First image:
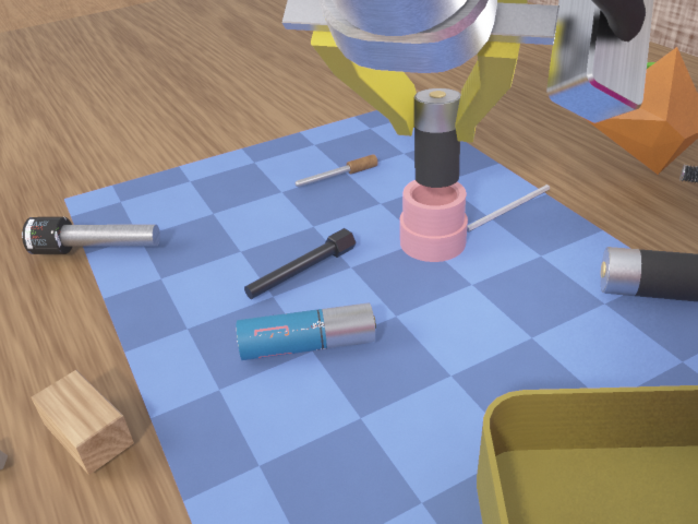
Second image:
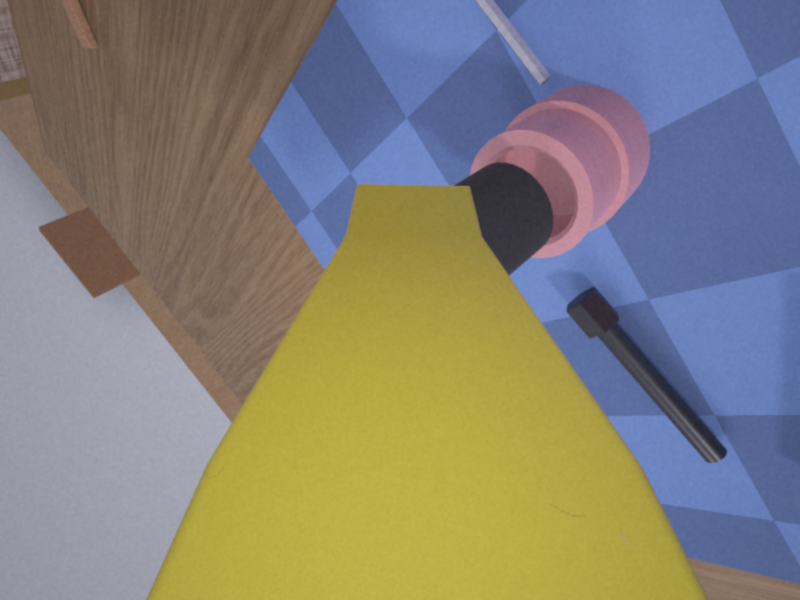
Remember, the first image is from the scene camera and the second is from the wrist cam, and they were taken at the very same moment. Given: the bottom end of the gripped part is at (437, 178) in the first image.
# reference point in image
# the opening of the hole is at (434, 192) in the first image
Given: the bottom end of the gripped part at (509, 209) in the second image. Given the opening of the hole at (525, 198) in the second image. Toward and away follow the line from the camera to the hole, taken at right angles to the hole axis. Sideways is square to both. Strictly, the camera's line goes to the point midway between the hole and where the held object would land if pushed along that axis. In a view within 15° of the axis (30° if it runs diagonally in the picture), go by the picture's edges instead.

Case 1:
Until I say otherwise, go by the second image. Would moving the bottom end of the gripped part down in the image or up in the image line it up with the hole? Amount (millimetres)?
0.4 mm down
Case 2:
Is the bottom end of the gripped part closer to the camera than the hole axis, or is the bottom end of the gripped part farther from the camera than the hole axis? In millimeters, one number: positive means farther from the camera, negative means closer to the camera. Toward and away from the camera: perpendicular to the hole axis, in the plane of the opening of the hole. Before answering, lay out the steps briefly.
The second image: tip at (509, 209), hole at (525, 198)
The first image: tip at (437, 178), hole at (434, 192)
Let g be the gap along the axis, d the offset away from the second image's camera, and s the offset downward in the second image
s ≈ -0.4 mm
In the second image it looks 5.0 mm out along the axis: 0.6 g + 0.8 d = 5.0
In the first image it looks 8.2 mm out along the axis: 0.85 g + 0.37 d - 0.38 s = 8.2
Solving: g = 10.0 mm, d = -1.3 mm
Final answer: -1.3
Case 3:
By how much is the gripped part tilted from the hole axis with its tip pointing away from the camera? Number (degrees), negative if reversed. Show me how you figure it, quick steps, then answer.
If it were straight, the gripped part would be seen about 39° from end-on
It's seen about 43° from end-on
Its rear end leans 43 - 39 = 4° farther from the camera, so its tip points closer to the camera
Final answer: -4
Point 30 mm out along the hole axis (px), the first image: (436, 147)
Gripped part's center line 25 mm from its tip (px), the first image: (437, 138)
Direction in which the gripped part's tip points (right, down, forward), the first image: [0.06, 0.84, 0.54]
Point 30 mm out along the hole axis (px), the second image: (465, 248)
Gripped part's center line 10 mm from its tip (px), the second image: (486, 226)
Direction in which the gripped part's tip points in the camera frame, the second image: [0.69, -0.52, 0.50]
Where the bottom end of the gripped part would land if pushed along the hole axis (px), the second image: (527, 194)
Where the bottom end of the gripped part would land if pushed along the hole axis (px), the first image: (436, 192)
